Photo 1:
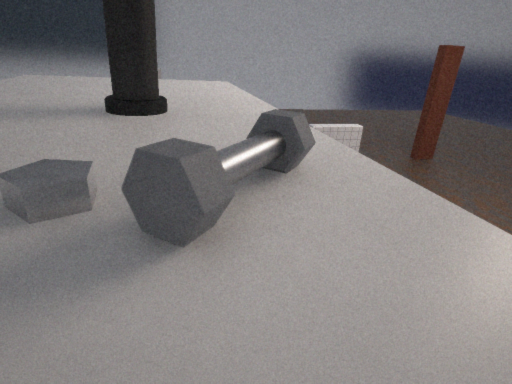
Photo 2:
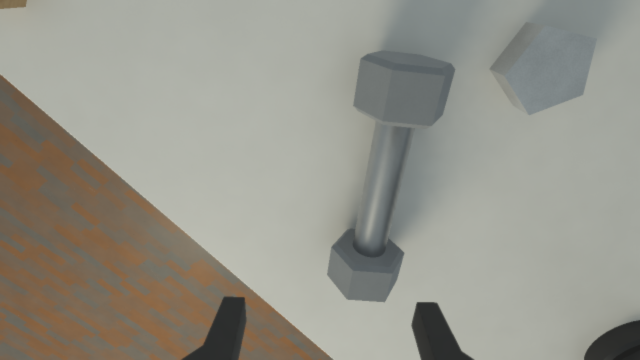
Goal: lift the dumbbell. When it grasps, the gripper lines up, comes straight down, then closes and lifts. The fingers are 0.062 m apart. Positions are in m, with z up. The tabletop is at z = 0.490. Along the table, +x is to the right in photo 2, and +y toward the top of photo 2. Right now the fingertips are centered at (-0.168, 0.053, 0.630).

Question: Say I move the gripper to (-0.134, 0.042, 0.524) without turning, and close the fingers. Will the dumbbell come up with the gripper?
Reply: No

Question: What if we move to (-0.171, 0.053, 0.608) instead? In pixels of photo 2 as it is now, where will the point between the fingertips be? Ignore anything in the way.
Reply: (322, 271)

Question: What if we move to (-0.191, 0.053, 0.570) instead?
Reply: (281, 220)

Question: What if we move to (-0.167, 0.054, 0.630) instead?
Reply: (334, 309)
